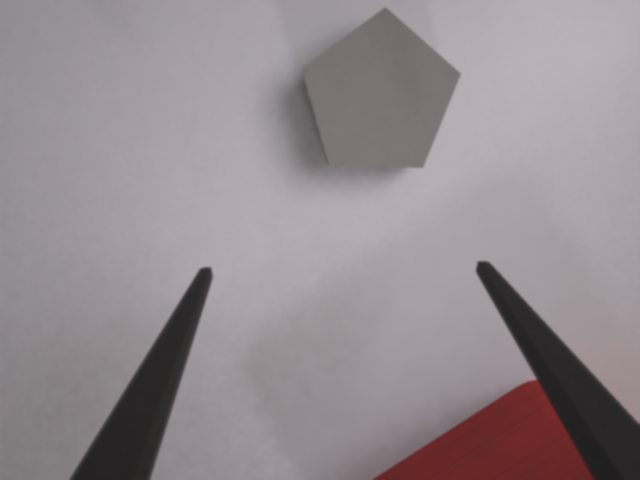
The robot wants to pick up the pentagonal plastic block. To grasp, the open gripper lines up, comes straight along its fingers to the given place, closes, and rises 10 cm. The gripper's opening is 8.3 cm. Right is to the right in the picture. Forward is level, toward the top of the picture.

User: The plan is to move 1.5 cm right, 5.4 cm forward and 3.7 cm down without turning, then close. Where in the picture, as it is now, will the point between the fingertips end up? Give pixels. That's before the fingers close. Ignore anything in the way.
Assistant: (379, 103)

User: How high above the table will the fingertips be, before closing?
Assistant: 1.0 cm

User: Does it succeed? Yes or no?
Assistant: Yes

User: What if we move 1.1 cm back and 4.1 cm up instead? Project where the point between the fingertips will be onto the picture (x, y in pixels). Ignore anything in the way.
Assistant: (360, 371)

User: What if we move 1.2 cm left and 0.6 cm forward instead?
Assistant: (305, 251)

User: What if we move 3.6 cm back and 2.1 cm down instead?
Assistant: (339, 342)

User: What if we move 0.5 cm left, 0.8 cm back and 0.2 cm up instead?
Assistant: (328, 293)
